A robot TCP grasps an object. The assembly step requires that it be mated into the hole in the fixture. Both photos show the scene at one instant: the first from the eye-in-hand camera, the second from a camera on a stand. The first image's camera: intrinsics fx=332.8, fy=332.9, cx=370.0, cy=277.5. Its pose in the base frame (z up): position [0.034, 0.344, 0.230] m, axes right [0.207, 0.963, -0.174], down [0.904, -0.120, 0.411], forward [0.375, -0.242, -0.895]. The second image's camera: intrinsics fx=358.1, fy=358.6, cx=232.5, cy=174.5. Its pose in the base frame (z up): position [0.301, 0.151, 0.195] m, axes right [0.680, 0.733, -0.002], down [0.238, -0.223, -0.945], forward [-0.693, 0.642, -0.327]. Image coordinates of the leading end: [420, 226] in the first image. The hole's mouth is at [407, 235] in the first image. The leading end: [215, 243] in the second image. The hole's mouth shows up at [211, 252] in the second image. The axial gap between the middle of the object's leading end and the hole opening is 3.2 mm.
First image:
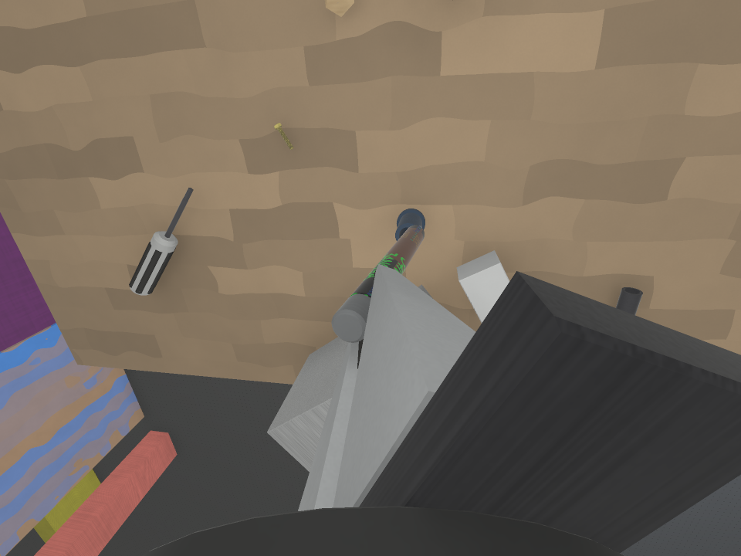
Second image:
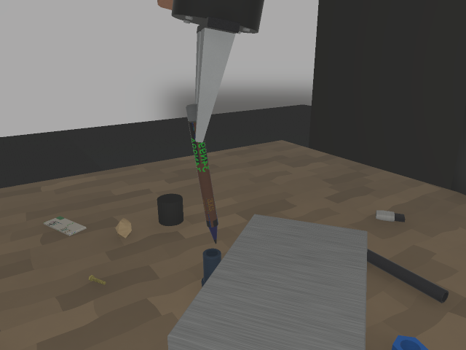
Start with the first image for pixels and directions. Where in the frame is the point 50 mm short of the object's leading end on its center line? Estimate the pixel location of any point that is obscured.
[403, 250]
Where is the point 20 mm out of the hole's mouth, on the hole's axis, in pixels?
[405, 246]
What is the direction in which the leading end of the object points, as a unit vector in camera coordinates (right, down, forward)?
[0.30, -0.36, 0.88]
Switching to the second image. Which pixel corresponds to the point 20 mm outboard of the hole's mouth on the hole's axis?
[211, 232]
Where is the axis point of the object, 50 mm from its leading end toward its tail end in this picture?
[207, 191]
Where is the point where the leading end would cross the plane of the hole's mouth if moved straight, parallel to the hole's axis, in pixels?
[215, 246]
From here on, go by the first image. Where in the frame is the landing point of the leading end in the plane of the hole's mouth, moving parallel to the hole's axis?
[421, 225]
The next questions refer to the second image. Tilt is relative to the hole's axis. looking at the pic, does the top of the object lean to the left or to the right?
left
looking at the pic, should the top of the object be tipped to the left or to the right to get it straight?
right
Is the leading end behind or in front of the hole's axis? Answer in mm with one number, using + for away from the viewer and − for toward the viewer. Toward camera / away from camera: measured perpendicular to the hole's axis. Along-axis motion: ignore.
10
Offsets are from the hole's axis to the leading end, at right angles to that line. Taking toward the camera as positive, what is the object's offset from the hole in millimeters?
-10 mm
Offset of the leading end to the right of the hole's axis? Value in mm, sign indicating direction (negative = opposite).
4
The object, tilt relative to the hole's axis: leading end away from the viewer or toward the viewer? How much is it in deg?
away, 1.2 degrees
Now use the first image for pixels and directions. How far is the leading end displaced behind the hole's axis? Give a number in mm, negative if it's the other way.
-8
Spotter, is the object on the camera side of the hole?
Yes
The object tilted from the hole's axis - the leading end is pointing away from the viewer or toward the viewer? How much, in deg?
away, 1.4 degrees
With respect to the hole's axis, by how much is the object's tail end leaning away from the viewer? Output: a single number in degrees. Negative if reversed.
-1.4
